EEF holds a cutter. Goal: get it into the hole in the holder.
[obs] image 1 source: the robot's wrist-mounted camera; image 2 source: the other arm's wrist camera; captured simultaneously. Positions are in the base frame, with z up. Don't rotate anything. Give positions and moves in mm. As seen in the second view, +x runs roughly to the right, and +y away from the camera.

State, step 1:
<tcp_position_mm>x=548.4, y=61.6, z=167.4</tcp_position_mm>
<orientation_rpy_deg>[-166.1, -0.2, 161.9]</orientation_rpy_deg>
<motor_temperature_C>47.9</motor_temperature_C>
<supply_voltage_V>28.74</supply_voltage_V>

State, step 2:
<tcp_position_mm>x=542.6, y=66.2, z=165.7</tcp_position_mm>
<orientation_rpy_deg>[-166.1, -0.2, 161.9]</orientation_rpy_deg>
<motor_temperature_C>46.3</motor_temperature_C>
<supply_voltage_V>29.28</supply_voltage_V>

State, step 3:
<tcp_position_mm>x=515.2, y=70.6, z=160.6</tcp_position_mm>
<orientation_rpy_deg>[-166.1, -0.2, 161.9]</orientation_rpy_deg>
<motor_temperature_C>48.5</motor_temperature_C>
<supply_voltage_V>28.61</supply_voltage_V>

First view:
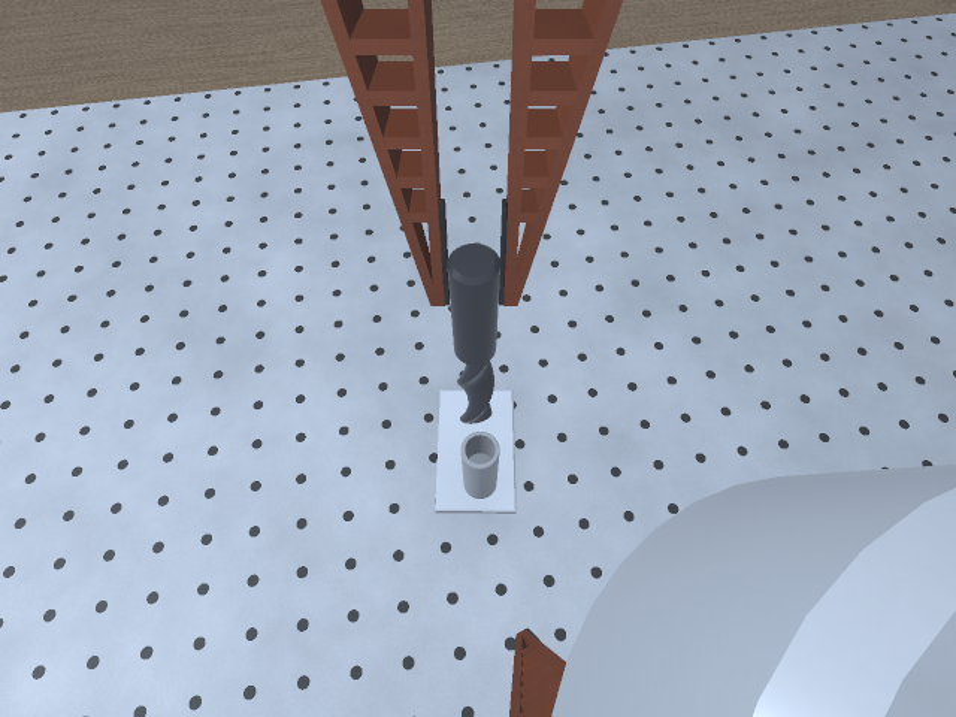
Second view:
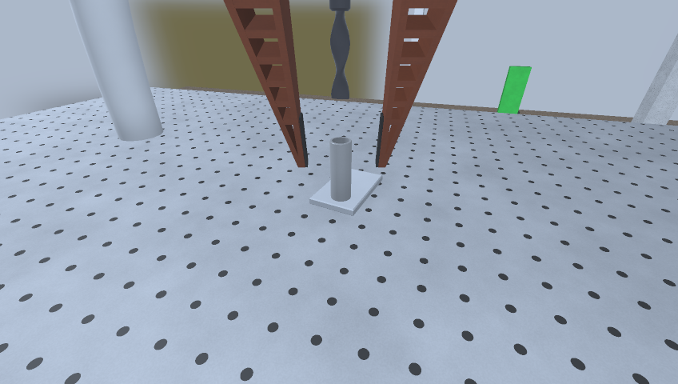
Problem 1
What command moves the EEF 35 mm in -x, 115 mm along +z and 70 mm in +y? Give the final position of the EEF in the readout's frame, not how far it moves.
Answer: x=480.2, y=140.6, z=275.6
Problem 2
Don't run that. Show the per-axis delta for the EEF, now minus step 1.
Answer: x=-33.2, y=9.0, z=-6.8
